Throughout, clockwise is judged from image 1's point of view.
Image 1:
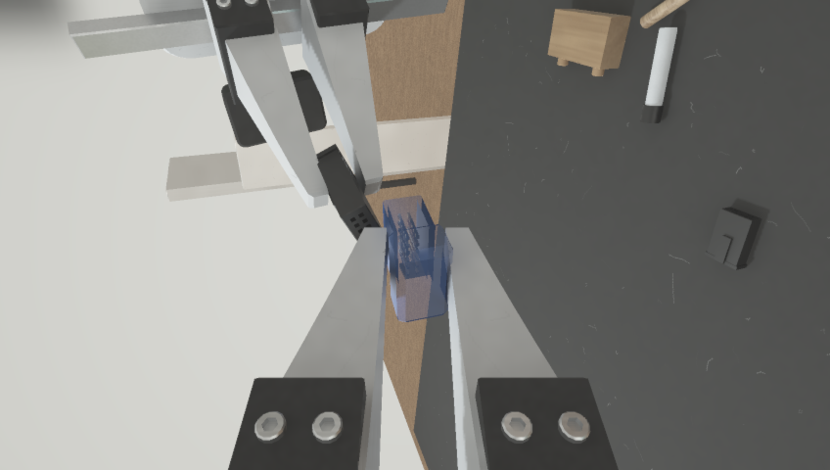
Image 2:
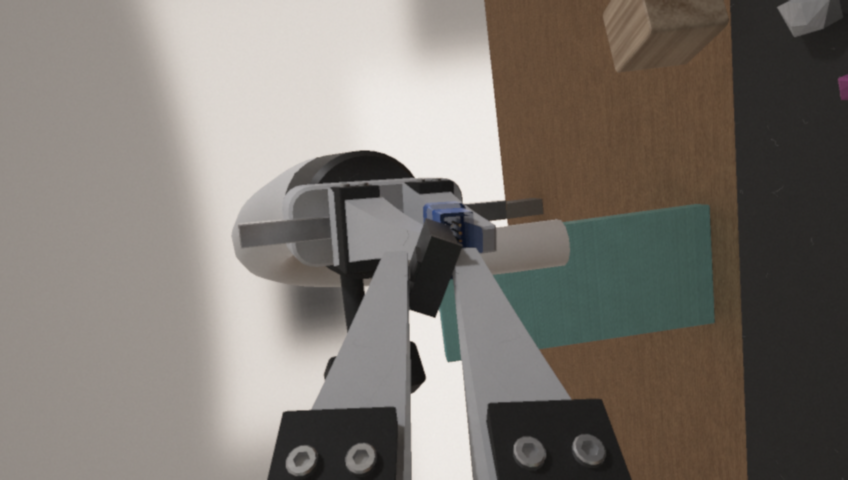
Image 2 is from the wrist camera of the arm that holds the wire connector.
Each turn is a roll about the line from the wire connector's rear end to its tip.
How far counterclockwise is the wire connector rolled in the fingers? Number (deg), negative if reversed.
22
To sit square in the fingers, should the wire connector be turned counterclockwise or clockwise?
Clockwise
